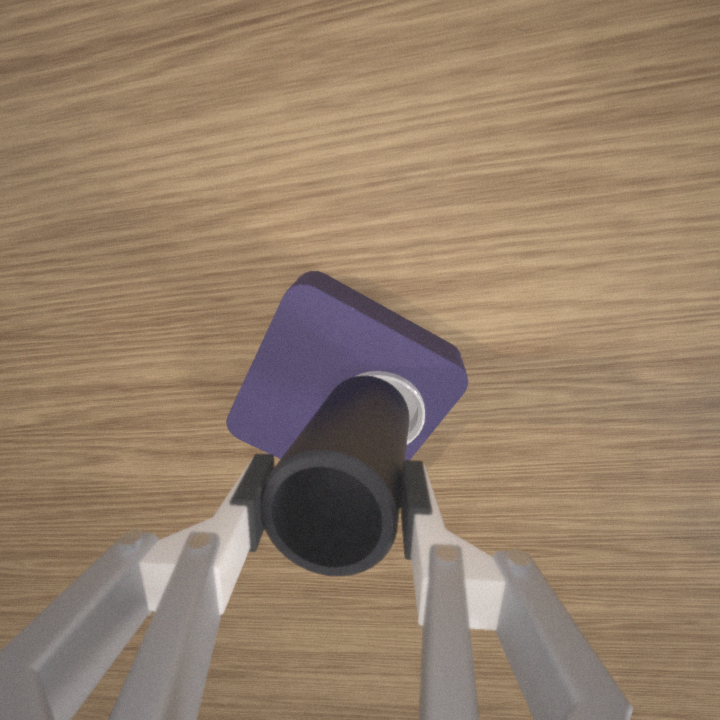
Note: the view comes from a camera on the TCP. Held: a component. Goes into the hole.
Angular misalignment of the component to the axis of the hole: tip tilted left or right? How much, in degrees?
right, 5.1°
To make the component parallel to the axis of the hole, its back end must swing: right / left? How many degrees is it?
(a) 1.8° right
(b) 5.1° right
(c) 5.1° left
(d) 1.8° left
b
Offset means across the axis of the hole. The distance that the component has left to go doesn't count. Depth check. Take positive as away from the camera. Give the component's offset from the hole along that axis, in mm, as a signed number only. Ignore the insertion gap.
-9
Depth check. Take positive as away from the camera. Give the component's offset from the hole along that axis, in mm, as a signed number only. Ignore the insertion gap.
-9
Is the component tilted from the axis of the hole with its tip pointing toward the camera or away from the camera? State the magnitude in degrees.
away, 12.8°
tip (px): [366, 416]
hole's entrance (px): [378, 415]
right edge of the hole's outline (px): [417, 420]
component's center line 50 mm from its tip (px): [343, 474]
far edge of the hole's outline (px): [374, 446]
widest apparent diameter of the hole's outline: 79 px
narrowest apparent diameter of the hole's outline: 65 px
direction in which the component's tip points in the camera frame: [0.16, -0.22, 0.96]
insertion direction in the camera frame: [0.09, -0.44, 0.89]
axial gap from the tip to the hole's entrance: 14 mm
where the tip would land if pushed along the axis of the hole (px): [368, 399]
